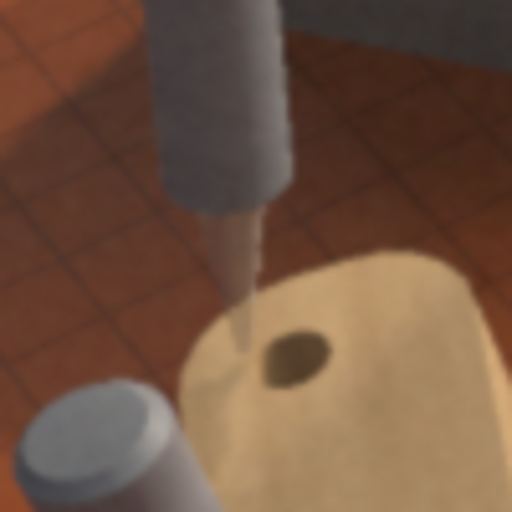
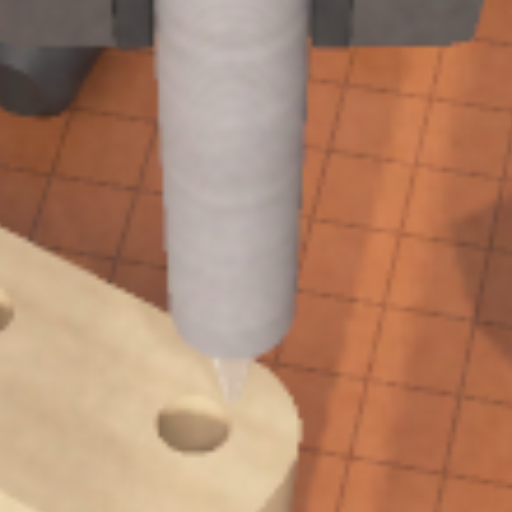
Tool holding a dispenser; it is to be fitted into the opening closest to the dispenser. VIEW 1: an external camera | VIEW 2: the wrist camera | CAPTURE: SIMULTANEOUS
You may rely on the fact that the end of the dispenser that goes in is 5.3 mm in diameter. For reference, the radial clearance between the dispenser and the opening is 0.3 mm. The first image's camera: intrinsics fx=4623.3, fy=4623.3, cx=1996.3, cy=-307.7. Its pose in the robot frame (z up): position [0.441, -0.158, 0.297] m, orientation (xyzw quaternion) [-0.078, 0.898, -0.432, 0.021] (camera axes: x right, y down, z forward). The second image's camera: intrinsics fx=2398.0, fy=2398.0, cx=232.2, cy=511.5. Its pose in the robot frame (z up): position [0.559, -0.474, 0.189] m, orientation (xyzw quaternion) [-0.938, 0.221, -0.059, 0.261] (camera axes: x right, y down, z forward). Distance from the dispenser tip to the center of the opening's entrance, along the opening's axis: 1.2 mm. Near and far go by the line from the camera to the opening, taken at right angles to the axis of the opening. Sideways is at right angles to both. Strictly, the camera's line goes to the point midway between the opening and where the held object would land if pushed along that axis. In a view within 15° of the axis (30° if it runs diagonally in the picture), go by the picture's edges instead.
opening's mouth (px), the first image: (292, 359)
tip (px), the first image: (243, 348)
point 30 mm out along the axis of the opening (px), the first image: (161, 88)
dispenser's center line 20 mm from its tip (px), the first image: (223, 140)
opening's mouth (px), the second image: (193, 424)
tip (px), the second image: (232, 398)
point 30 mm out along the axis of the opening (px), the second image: (212, 153)
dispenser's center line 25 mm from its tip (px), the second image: (232, 248)
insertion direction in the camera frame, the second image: [-0.06, 0.59, 0.80]
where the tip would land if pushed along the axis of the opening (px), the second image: (231, 408)
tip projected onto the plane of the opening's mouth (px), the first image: (248, 359)
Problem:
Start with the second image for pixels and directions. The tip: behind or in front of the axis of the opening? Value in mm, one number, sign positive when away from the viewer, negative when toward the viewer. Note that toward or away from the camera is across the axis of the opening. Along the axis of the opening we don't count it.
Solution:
+2.0
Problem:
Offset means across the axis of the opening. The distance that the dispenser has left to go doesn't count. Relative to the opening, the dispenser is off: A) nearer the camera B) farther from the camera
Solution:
B
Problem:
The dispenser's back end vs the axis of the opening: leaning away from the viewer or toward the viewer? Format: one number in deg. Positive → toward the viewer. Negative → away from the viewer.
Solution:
+14.9
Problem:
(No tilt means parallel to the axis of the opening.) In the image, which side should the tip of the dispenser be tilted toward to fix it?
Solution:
Left
